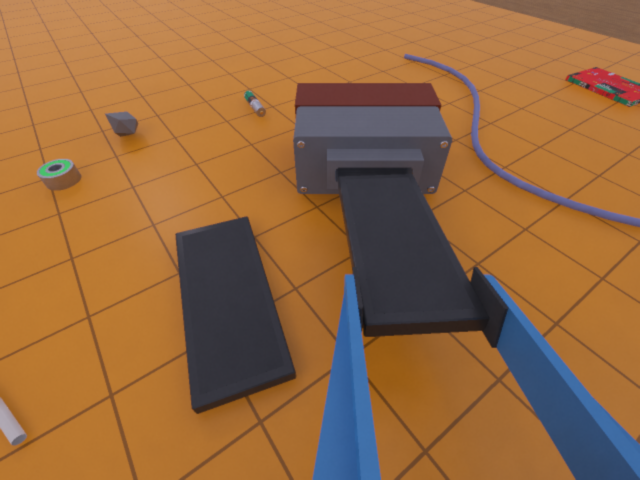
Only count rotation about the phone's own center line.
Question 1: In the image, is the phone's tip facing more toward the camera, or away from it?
away
